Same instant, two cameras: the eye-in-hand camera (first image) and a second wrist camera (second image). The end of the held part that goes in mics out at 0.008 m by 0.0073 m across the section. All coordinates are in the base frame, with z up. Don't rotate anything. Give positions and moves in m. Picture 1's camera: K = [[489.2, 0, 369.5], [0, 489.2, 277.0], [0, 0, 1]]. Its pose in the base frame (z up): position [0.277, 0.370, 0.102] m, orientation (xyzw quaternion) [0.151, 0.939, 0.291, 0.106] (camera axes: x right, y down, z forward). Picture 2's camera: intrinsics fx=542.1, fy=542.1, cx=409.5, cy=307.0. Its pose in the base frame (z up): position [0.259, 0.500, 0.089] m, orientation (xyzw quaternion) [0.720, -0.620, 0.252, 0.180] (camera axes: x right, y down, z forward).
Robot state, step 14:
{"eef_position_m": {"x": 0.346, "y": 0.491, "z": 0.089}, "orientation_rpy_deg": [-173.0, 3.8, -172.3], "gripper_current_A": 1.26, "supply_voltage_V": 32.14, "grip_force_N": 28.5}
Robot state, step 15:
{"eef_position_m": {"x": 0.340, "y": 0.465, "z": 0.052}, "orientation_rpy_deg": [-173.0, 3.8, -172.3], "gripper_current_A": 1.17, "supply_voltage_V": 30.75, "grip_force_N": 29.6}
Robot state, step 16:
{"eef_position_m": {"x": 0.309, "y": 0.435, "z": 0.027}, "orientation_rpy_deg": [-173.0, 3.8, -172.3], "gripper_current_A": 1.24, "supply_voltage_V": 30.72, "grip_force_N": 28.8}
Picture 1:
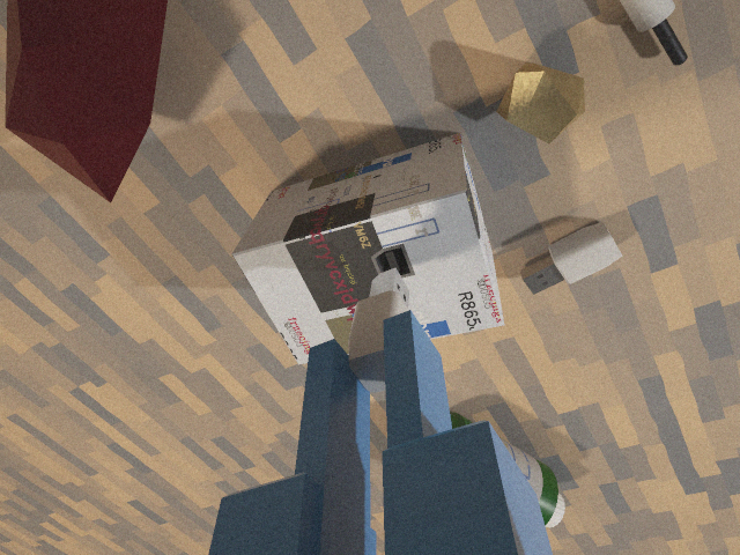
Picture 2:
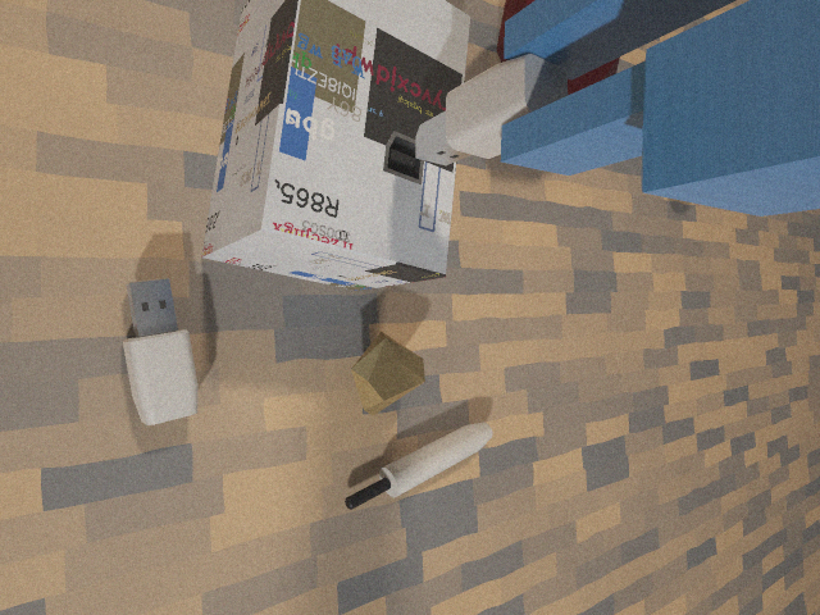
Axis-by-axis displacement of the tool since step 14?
{"x": -0.037, "y": -0.056, "z": -0.062}

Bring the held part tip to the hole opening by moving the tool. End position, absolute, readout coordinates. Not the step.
{"x": 0.309, "y": 0.435, "z": 0.018}
